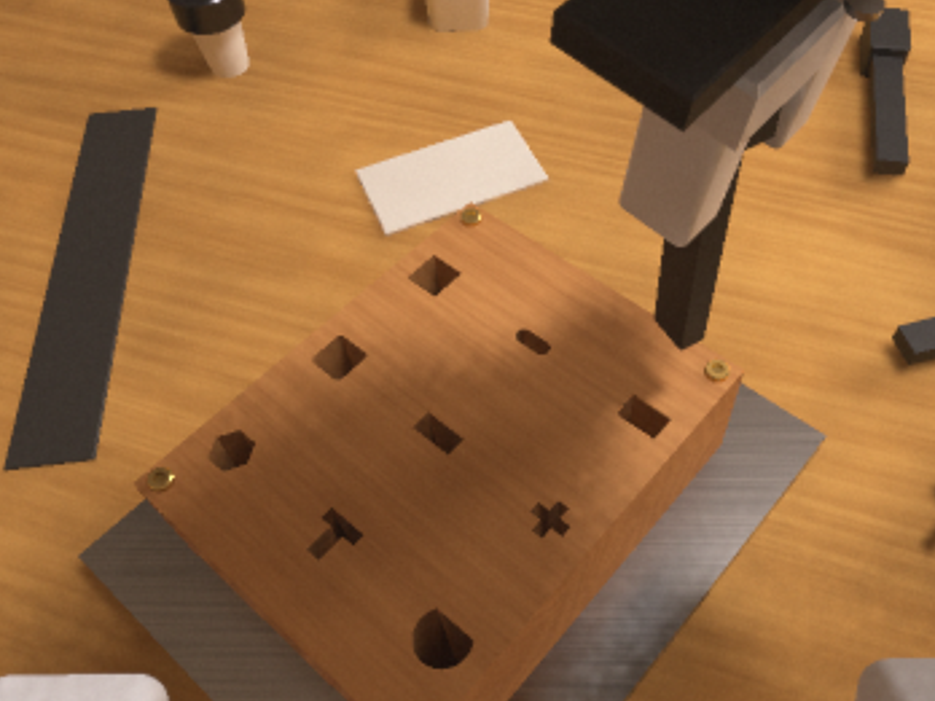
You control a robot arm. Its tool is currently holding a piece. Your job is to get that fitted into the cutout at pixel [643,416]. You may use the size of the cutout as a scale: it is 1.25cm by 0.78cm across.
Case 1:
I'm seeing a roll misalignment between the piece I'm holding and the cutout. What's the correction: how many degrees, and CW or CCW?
19.0° CCW
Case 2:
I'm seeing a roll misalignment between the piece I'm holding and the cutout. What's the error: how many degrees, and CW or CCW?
19.0° CW
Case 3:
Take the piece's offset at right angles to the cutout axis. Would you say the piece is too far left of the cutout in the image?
No
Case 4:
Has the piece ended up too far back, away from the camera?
Yes
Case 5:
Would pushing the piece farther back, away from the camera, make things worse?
Yes
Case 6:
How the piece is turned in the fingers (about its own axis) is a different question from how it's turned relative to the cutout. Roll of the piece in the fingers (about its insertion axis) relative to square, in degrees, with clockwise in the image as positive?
19.0°
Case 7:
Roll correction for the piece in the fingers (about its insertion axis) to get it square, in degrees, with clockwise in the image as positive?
-19.0°
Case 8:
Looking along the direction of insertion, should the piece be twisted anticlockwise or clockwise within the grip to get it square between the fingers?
anticlockwise
